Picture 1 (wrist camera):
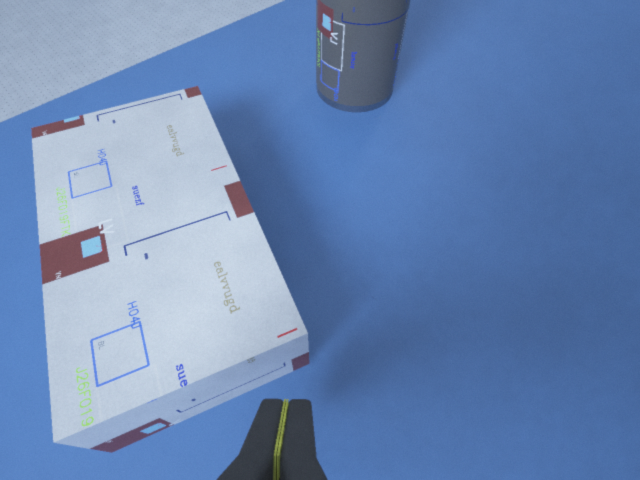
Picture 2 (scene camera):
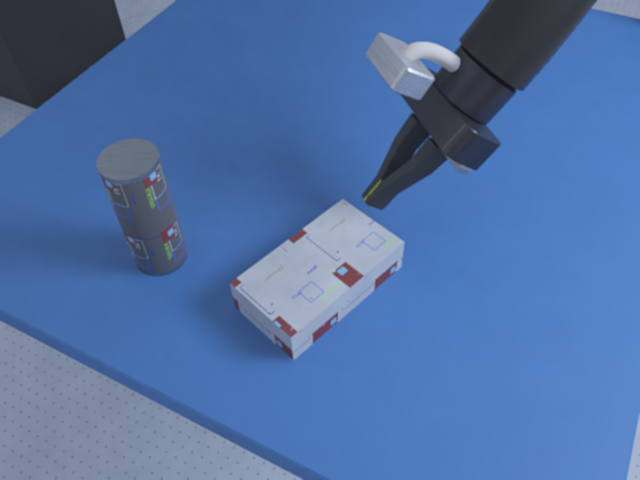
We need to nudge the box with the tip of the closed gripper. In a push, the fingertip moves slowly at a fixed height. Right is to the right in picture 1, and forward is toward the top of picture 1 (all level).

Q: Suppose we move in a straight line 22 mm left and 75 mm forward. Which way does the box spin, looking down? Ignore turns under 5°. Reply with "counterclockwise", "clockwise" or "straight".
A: counterclockwise

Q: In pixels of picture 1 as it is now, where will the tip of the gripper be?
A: (243, 239)

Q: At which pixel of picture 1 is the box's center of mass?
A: (162, 238)

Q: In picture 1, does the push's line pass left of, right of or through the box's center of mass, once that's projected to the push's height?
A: Right of it

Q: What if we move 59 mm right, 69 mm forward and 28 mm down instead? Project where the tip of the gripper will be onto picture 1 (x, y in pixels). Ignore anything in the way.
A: (418, 281)

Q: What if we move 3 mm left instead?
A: (275, 433)
